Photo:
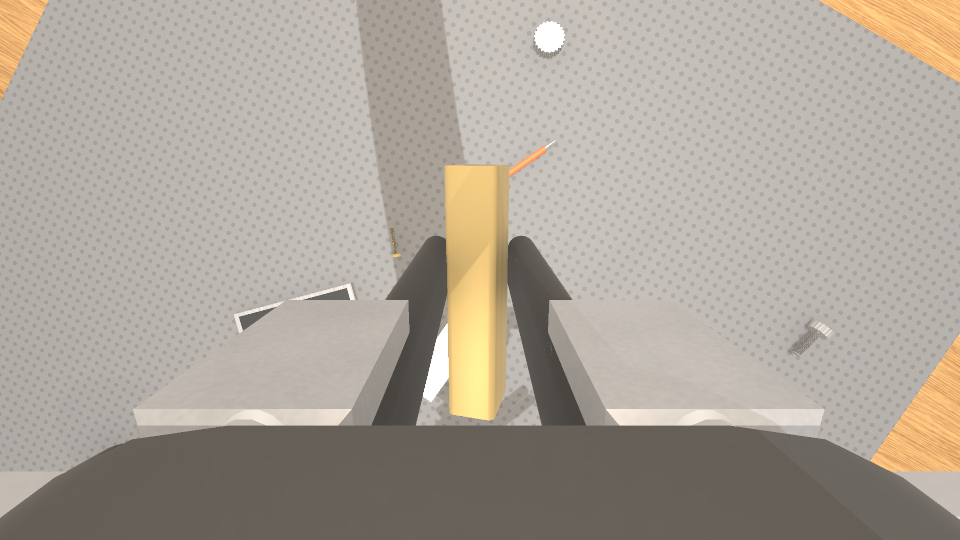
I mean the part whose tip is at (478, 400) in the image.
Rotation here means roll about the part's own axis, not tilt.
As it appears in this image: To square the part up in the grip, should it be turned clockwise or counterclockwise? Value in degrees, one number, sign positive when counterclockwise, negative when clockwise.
15
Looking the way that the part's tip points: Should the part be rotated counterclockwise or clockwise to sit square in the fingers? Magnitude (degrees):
15 deg counterclockwise
